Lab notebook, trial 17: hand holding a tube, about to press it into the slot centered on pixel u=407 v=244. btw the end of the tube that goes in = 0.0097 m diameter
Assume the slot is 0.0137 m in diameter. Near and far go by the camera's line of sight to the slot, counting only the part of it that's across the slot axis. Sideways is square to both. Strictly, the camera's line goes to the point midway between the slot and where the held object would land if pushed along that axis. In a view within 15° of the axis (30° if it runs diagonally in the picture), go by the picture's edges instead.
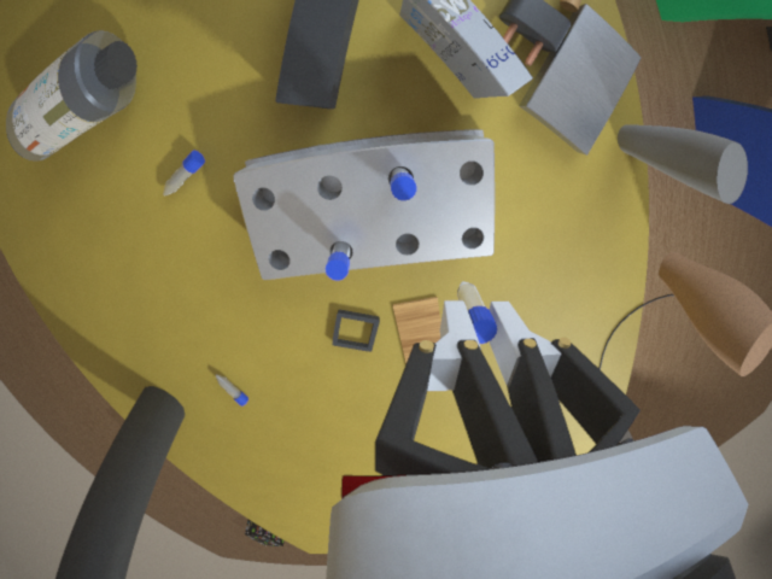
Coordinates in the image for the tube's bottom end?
(463, 283)
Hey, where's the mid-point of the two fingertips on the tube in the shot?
(474, 316)
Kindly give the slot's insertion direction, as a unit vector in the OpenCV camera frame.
[0.00, -0.51, 0.86]
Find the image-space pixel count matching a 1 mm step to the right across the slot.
1.8
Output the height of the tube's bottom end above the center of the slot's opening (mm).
34 mm
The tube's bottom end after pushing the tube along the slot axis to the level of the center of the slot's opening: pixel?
(450, 255)
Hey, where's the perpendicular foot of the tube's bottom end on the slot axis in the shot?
(412, 272)
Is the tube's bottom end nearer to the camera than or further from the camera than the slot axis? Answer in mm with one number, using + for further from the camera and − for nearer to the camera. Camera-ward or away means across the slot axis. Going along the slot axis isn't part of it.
15
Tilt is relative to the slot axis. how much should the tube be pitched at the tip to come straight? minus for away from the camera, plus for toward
+2°
